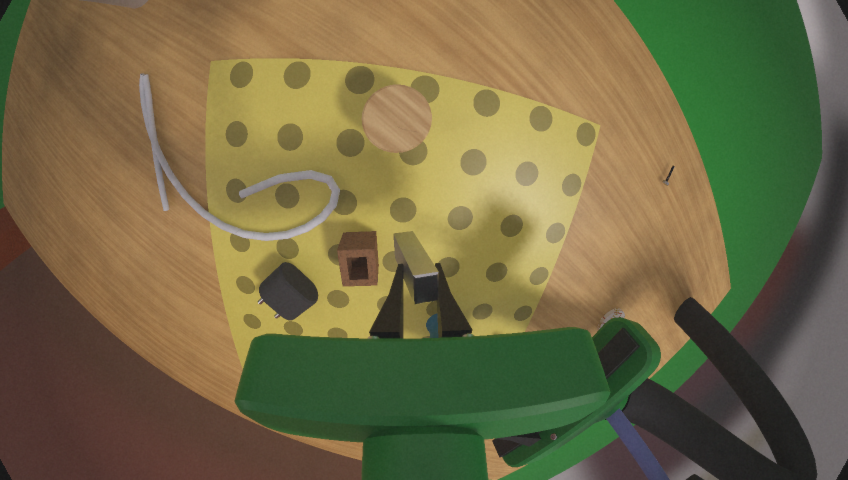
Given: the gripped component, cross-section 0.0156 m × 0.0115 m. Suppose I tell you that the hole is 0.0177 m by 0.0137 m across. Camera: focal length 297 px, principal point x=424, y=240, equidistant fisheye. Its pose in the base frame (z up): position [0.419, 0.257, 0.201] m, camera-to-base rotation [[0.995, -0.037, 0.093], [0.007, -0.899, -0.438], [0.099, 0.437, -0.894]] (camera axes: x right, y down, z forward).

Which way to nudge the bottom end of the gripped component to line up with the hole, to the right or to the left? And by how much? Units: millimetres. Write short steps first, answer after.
Leading end at x=403, y=243, hole at x=357, y=268
Gap along the axis ≈ 15.7 mm
Pushed straight in, it lands at x=402, y=232
Its miss has a component of 42.2 px to the right
Scale that way ≈ 1.52 px/mm
Offset = 42.2 / 1.52 = 27.8 mm
Final answer: left, 27.8 mm

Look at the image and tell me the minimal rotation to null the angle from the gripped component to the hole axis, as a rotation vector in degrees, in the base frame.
[2, -10, 0]

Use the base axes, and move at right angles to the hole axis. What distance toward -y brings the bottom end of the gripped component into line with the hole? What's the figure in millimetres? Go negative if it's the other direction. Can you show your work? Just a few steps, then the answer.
Move to the right ≈ -27.7 mm, along [0.99, -0.13, 0.00]
Move further from the camera ≈ 29.2 mm, along [-0.13, -0.99, 0.00]
y: -27.7 × -0.13 + 29.2 × -0.99 = -25.3 mm
Final answer: 25.3

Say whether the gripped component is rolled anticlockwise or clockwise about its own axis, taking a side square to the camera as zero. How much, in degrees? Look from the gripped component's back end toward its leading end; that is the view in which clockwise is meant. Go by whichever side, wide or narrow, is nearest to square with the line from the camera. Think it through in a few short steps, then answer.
Across its leading end, its midline runs from x=395, y=244 to x=411, y=242
Square to the camera, that would run from x=395, y=247 to x=410, y=240
So it's rolled about 22° clockwise
Final answer: clockwise, 22°

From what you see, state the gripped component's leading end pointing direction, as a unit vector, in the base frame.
[-0.17, -0.03, -0.98]

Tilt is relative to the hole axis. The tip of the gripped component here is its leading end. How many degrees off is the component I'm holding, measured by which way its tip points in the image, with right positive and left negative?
-10°

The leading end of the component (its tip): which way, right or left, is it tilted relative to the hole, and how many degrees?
Left, 10°

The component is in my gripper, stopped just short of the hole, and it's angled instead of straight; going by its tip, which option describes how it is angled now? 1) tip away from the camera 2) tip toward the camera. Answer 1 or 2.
1

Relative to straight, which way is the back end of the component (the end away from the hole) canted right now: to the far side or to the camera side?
Camera side

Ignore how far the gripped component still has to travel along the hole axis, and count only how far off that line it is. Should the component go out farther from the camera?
Yes

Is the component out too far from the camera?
No

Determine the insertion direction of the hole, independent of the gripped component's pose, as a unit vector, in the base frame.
[0.00, 0.00, -1.00]

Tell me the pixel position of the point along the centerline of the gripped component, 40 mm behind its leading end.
x=421, y=278

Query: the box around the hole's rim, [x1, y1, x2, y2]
[346, 256, 368, 279]

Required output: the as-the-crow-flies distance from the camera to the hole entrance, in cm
20.3 cm

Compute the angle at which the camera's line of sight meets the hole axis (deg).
32°

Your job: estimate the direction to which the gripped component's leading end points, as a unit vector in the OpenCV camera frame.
[-0.27, -0.40, 0.88]

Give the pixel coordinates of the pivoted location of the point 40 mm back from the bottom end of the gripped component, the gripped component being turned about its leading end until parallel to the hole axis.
x=406, y=281

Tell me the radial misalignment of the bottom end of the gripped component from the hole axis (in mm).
40.2 mm
